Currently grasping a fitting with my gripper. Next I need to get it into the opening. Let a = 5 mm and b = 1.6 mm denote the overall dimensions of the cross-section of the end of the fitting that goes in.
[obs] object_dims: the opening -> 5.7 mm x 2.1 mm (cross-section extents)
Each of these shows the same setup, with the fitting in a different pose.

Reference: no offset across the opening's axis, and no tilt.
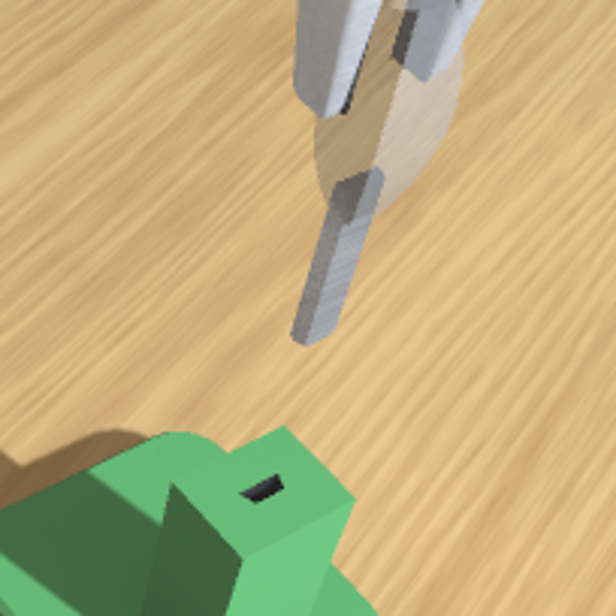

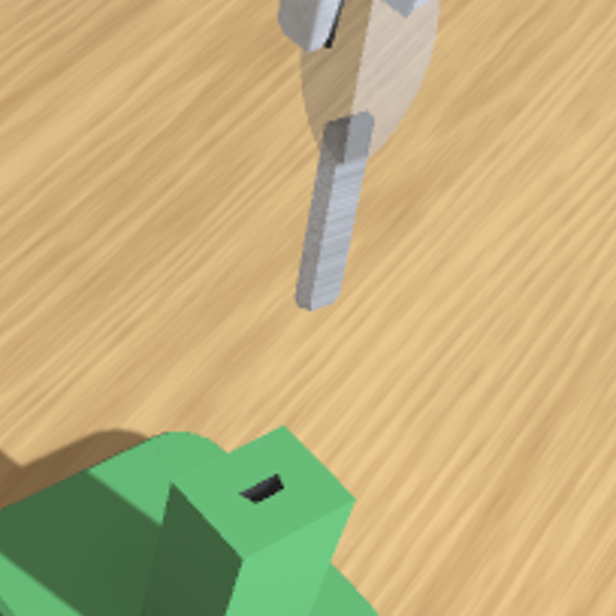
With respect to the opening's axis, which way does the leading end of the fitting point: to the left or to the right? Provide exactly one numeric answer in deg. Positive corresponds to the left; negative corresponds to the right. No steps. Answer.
-6.0
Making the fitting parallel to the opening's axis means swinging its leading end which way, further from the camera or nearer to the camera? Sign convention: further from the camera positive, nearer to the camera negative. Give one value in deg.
9.8
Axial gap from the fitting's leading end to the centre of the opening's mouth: 0.0237 m

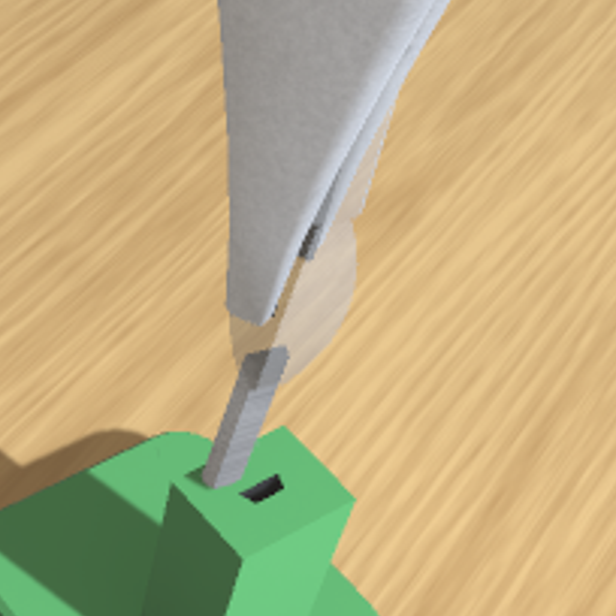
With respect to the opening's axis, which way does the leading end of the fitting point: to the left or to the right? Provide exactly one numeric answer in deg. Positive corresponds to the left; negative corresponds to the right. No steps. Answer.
3.9
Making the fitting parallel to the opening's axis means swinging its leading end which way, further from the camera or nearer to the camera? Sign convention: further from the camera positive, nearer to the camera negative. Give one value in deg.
5.3
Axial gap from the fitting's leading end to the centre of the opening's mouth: 0.0004 m

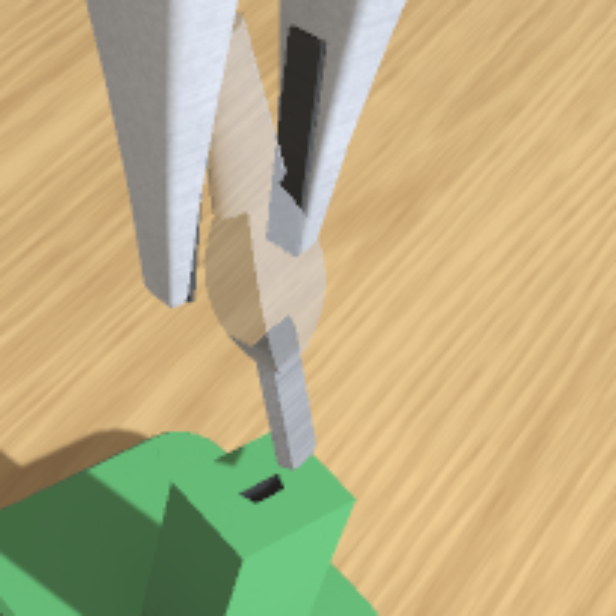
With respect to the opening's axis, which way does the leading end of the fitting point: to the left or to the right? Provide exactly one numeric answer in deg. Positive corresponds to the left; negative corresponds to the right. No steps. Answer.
-19.5
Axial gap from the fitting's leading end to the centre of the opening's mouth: 0.0053 m

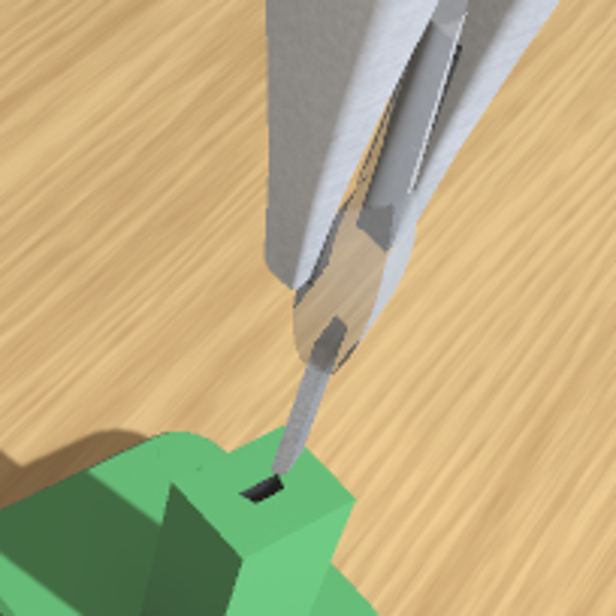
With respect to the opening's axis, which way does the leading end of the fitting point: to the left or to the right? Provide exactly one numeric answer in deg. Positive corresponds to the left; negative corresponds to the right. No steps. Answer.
0.8
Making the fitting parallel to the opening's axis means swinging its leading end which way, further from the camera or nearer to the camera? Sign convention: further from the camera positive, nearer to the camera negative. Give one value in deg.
1.1
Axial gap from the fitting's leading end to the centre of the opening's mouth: 0.0073 m

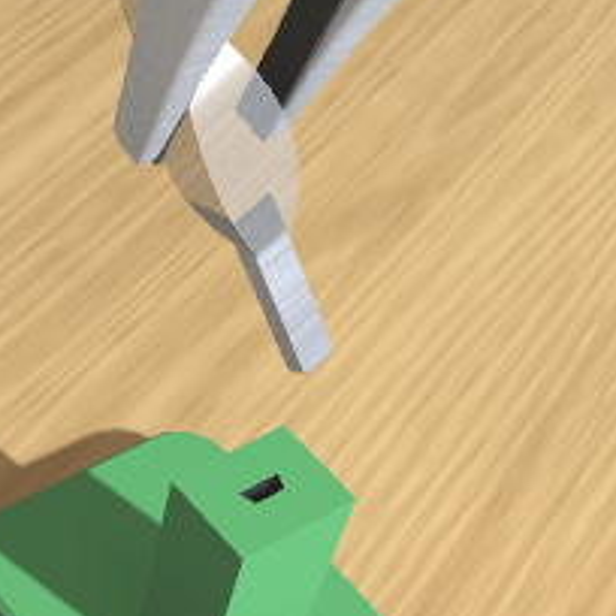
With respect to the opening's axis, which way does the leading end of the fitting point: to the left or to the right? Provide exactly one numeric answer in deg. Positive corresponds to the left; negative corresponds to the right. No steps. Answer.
-30.4
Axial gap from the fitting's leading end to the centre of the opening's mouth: 0.0200 m

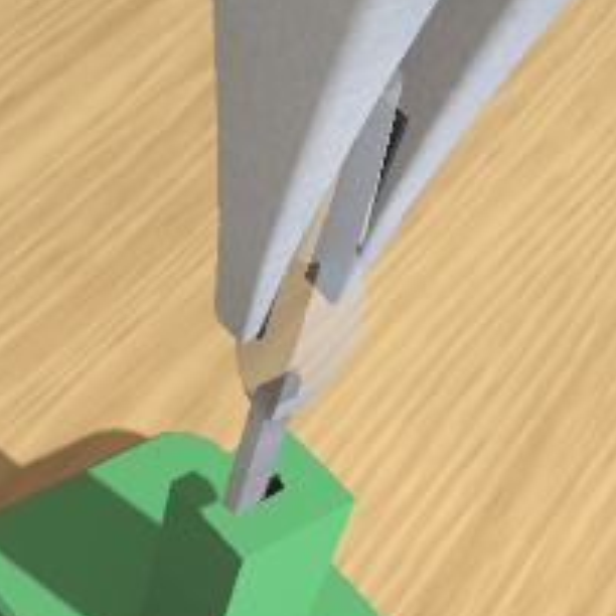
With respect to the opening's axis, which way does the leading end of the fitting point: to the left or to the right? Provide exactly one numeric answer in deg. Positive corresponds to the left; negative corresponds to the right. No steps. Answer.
0.4
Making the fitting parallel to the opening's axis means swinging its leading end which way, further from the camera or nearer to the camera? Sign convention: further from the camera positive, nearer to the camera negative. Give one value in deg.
-0.3
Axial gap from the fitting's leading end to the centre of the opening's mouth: 0.0032 m

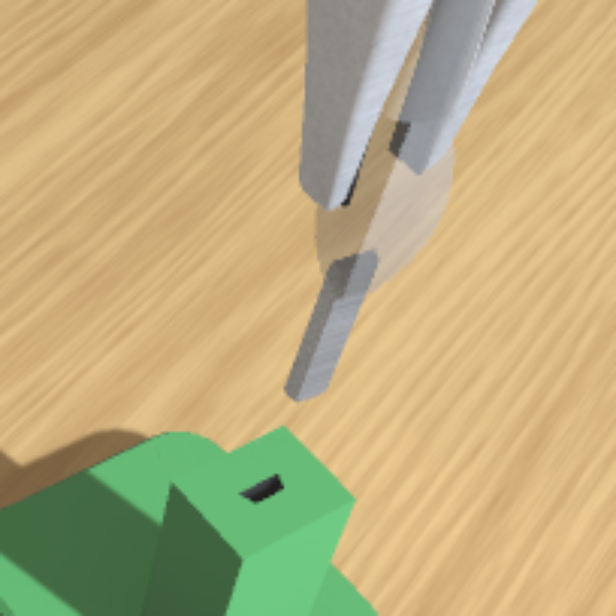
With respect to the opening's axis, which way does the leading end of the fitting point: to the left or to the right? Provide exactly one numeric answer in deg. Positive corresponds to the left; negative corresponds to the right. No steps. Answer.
2.4
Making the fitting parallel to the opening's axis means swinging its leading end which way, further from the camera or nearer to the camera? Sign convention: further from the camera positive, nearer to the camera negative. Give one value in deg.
-1.0
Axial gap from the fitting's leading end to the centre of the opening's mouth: 0.0119 m
